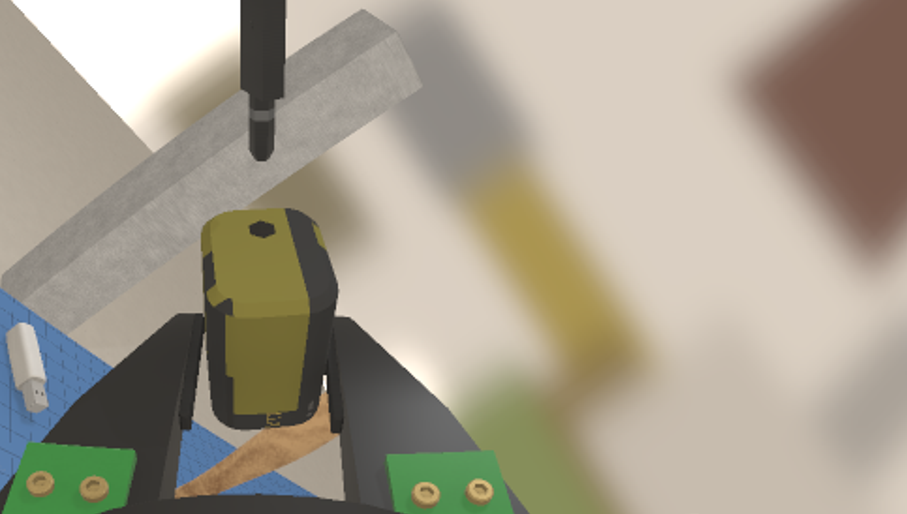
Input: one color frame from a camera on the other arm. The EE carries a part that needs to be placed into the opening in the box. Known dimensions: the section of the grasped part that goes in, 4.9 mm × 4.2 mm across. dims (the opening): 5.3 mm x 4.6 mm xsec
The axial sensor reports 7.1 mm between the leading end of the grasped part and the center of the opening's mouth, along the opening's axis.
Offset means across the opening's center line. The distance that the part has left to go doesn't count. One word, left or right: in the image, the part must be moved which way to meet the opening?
right

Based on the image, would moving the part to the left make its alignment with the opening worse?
Yes

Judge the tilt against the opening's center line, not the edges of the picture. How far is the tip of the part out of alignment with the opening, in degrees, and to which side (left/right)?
2 degrees, right

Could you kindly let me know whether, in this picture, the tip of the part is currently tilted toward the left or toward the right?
The tip is tilted toward the right.

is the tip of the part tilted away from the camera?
no

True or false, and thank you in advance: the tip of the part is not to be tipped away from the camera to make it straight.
False

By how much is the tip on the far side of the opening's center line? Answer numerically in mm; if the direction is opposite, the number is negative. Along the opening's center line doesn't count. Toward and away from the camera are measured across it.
13.0

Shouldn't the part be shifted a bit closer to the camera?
Yes

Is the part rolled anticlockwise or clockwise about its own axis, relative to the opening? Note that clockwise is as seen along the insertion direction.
anticlockwise

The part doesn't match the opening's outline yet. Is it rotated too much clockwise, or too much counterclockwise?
It's rotated too much counterclockwise.
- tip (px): [261, 159]
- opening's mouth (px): [262, 229]
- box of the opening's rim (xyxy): [248, 220, 275, 237]
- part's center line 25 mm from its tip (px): [262, 31]
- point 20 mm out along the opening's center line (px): [266, 132]
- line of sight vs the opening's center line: 52°
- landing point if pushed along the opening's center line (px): [260, 189]
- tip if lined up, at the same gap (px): [263, 197]
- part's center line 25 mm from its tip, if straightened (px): [266, 35]
